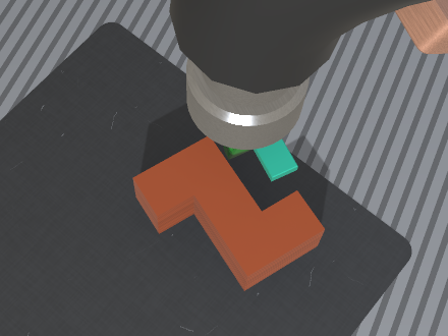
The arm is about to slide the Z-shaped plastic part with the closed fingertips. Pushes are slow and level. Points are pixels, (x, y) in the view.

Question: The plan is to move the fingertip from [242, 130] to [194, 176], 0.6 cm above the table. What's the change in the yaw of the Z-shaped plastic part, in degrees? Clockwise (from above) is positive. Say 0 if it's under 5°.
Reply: -25
